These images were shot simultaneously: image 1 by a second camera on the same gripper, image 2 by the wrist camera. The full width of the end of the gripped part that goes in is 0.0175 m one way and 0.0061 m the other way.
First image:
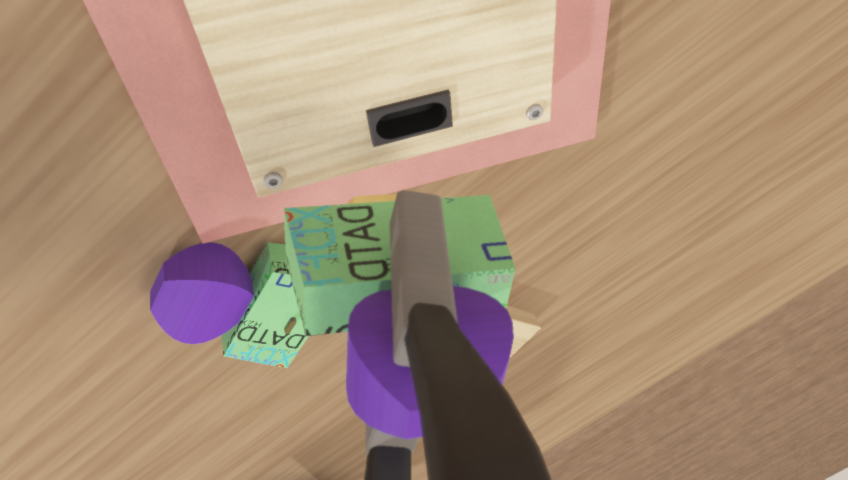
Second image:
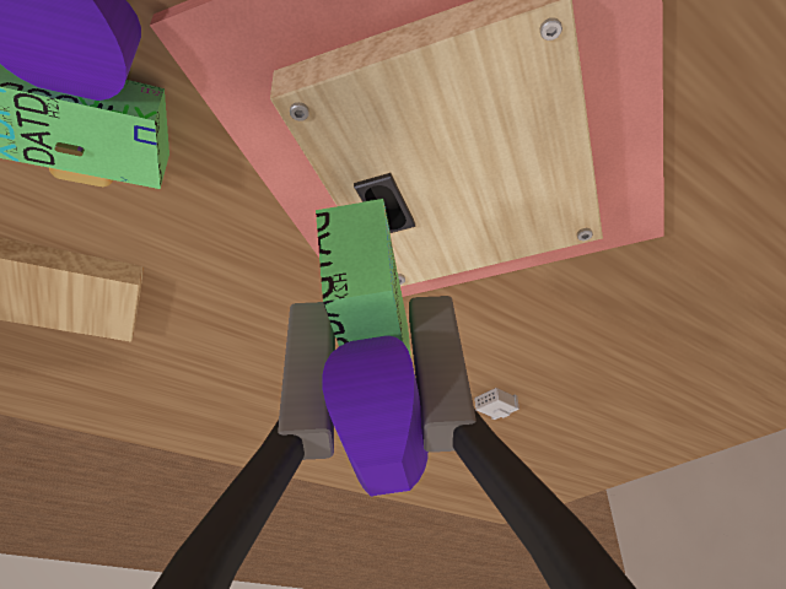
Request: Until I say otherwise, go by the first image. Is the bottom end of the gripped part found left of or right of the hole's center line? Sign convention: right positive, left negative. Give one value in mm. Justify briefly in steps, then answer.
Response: Tip at (381, 204), hole at (411, 121)
Gap along the axis ≈ 27.3 mm
Pushed straight in, it lands at (357, 137)
Its miss has a component of 56.8 px left
Scale that way ≈ 3.75 px/mm
Offset = 56.8 / 3.75 = 15.1 mm
Answer: -15.1
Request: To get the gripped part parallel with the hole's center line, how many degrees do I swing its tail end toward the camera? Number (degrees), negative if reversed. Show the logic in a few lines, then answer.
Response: If it were straight, the gripped part would be seen about 44° from end-on
It's seen about 38° from end-on
Its tail end leans 44 - 38 = 6° toward the camera, so its tip points away from the camera
Answer: -6
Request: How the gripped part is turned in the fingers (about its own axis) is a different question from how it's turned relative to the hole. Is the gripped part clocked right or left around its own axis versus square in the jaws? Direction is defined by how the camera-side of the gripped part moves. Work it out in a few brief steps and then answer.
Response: Across its tip, its midline runs from (347, 206) to (414, 202)
Square in the fingers, that would run from (347, 202) to (414, 205)
So it's rolled about 7° left
Answer: left
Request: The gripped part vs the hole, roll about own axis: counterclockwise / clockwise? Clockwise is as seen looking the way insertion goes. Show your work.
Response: Across its tip, its midline runs from (347, 206) to (414, 202)
Matched to the hole, that would run from (347, 212) to (414, 196)
So it's rolled about 12° clockwise
Answer: clockwise
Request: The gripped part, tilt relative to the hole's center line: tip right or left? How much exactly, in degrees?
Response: 2 degrees right
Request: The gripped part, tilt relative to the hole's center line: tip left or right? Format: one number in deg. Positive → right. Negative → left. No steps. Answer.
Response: +2
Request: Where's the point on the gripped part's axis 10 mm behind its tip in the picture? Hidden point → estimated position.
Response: (389, 230)
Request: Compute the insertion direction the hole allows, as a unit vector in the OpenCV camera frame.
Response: [-0.28, -0.68, 0.67]
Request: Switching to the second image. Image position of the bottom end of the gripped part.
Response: (364, 248)
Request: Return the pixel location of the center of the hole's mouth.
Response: (385, 208)
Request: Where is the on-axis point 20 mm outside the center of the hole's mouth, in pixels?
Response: (387, 260)
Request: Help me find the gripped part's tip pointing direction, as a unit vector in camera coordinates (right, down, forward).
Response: [-0.09, -0.76, 0.64]
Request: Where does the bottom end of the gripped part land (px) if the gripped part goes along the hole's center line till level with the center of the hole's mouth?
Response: (364, 173)
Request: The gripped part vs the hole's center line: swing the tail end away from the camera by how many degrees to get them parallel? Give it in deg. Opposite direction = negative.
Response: +4
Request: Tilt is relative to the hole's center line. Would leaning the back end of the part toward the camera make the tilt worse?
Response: Yes
